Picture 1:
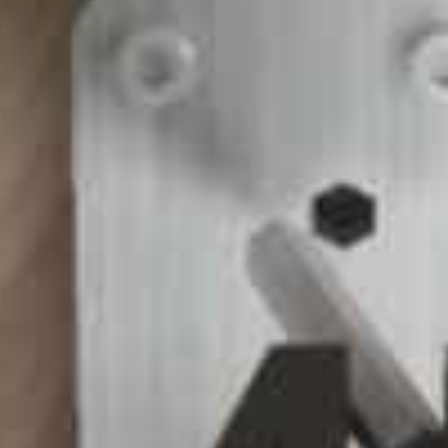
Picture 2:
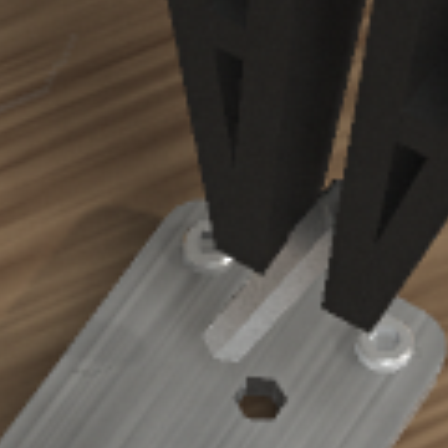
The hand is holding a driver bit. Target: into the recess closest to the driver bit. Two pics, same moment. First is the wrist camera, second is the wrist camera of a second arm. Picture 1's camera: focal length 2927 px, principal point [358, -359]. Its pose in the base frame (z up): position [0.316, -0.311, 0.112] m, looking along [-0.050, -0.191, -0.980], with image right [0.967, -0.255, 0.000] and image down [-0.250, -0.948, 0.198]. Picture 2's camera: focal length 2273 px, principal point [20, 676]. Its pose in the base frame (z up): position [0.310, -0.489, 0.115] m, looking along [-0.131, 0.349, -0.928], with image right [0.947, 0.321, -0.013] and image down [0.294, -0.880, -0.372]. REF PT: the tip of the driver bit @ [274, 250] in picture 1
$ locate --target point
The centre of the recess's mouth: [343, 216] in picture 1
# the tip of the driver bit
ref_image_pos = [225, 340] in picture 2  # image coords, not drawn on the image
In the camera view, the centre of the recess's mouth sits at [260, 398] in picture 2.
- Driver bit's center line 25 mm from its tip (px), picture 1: [388, 419]
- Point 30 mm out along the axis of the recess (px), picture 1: [340, 421]
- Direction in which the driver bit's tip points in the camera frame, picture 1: [-0.29, -0.19, 0.94]
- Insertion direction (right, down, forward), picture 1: [0.00, -0.20, 0.98]
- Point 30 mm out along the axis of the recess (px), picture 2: [291, 219]
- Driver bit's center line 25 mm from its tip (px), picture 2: [322, 232]
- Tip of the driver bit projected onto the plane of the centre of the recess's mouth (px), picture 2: [221, 374]
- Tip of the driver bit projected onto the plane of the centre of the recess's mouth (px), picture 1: [277, 212]
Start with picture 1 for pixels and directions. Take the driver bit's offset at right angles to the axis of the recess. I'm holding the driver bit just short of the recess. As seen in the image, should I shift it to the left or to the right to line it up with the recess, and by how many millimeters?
To the right, 4.4 mm
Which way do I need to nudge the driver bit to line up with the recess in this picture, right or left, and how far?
Right, 4.4 mm
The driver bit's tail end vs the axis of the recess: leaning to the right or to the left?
Right
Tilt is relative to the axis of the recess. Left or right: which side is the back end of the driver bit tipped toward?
Right
